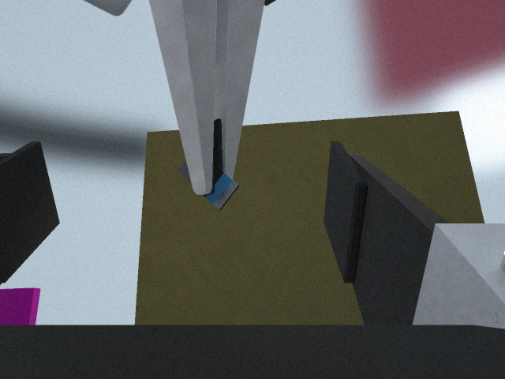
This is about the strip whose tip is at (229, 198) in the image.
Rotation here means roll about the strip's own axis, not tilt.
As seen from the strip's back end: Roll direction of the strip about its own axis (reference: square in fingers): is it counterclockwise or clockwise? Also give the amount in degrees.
Counterclockwise, 16 deg

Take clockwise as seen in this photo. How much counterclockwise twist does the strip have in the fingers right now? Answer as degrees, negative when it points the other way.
-16

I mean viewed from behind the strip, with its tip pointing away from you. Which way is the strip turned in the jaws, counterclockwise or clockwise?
Counterclockwise
